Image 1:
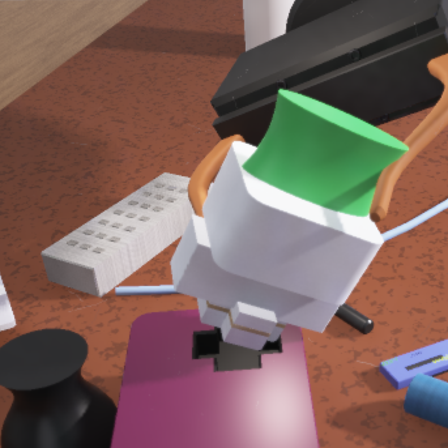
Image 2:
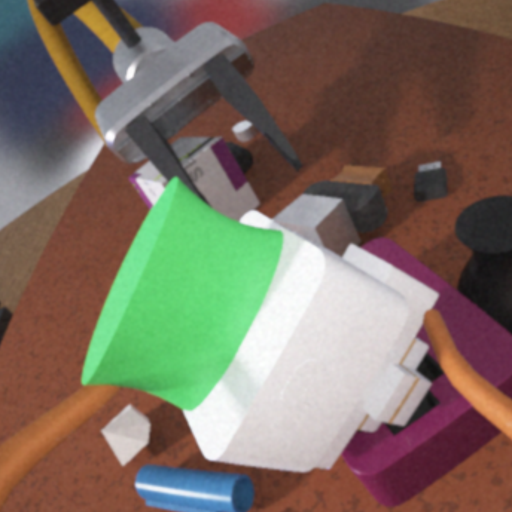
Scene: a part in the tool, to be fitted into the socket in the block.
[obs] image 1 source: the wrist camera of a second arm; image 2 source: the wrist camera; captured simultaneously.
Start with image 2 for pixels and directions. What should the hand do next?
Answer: Tilt the part's top 28° right and 7° to the far side, pivoting on its tip. Twist it 8° clockwise, as seen from its top. Shift the part 0.6 mm left and 2.9 mm to the far side. Then slide it straight in.
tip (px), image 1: (235, 320)
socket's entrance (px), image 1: (236, 341)
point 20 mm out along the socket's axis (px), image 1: (232, 296)
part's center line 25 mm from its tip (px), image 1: (265, 267)
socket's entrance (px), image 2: (389, 385)
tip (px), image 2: (388, 378)
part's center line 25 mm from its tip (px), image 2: (330, 359)
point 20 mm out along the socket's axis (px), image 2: (372, 347)
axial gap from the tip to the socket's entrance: 7.5 mm
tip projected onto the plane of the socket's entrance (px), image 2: (394, 391)
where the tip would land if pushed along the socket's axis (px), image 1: (236, 337)
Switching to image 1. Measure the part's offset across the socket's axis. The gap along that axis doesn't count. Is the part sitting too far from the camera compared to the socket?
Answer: Yes
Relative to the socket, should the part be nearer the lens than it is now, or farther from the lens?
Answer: Nearer
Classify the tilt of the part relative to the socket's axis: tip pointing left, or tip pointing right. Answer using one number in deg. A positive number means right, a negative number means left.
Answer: -29
